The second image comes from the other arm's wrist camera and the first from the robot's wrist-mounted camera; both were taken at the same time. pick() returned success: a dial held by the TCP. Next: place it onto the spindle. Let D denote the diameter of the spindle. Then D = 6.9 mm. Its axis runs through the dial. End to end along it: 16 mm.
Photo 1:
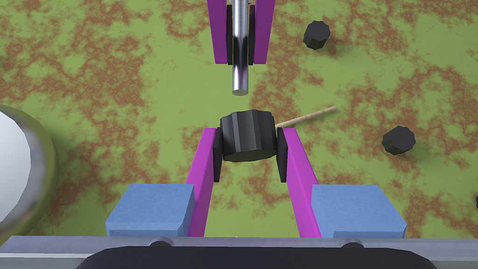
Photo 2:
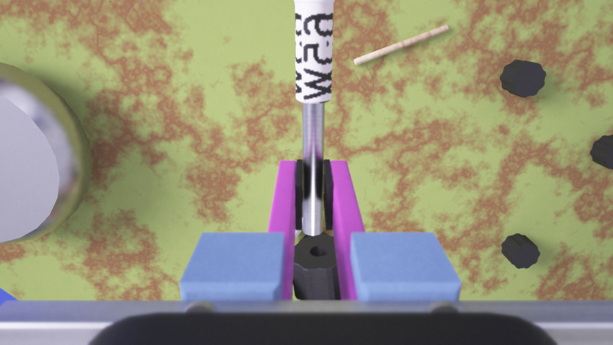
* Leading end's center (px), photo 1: [246, 118]
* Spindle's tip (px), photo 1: [240, 92]
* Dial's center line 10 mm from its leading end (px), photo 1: [249, 142]
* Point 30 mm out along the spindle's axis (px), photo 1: [239, 163]
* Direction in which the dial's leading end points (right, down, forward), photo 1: [-0.11, -0.96, 0.27]
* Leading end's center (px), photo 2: [319, 250]
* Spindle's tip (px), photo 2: [312, 230]
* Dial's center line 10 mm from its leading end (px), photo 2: [322, 273]
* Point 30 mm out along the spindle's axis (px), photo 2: [312, 300]
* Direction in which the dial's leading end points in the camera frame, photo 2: [-0.11, -0.91, -0.40]
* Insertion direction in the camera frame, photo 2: [0.00, -0.92, -0.39]
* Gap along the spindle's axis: 10.4 mm
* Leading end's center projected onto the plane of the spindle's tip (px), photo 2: [320, 225]
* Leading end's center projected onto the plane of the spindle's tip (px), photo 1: [246, 95]

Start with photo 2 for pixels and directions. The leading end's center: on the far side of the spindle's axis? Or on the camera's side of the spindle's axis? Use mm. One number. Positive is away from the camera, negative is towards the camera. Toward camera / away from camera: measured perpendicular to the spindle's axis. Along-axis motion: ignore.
3.4

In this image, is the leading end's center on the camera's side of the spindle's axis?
No

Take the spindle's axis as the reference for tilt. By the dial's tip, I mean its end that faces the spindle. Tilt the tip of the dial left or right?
Right

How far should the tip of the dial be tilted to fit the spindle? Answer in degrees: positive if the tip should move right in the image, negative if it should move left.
+6°

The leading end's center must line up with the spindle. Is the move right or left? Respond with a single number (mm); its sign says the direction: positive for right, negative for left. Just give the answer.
-2.5

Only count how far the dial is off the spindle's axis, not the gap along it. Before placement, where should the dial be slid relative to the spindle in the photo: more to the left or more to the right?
It should be slid more to the left.

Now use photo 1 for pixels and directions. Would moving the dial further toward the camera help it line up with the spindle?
Yes

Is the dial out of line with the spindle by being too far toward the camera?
No

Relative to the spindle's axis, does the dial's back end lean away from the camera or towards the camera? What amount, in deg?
1 degree away
